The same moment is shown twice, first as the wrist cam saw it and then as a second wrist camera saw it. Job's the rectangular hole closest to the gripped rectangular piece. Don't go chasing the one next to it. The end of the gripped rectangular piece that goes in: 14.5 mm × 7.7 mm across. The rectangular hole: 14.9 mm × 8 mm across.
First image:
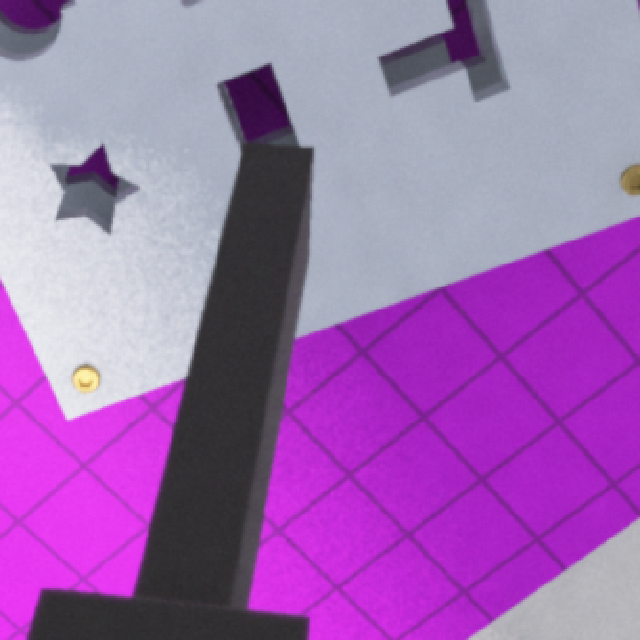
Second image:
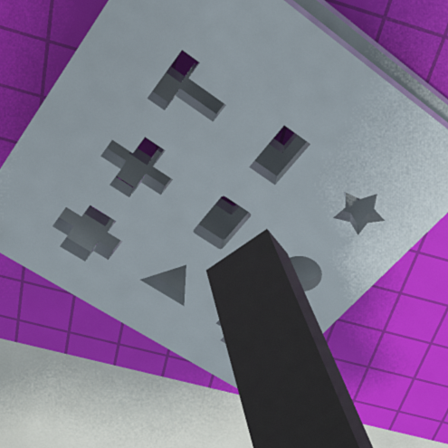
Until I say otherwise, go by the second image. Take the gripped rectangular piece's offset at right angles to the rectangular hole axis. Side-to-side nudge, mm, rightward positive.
1 mm
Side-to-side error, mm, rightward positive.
-1 mm
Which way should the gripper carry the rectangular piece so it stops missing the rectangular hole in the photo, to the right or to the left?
It should carry it to the right.
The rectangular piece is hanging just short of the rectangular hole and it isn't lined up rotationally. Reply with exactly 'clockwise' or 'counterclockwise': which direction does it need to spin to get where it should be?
counterclockwise
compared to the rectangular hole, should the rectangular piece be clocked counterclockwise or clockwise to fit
counterclockwise
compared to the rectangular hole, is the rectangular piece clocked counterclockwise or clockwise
clockwise
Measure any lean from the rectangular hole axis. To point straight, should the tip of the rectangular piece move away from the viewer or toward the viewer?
toward
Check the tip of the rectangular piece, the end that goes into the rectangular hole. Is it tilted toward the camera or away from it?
Away from it
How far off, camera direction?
2 mm too far from the camera.
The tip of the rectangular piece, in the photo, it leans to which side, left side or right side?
left
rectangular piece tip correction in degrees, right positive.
18
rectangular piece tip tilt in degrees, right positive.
-18
